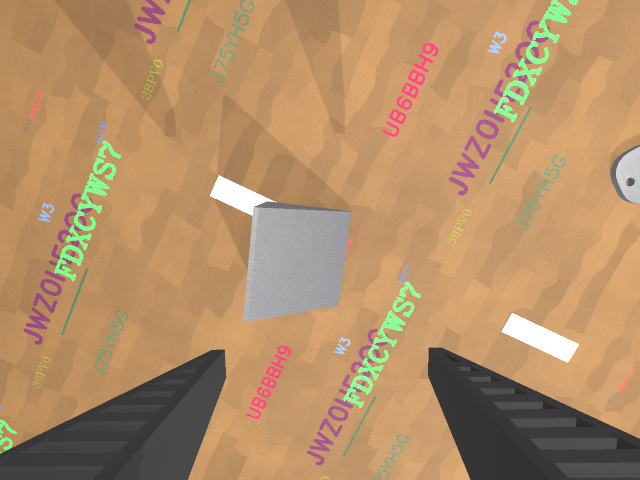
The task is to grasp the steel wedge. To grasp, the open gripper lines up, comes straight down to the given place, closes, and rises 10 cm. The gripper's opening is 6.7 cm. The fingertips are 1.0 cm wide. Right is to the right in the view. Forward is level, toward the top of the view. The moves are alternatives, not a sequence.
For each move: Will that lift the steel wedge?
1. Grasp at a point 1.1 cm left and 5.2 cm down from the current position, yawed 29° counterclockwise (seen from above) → No.
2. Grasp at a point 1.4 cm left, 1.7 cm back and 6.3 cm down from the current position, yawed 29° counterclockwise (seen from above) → No.
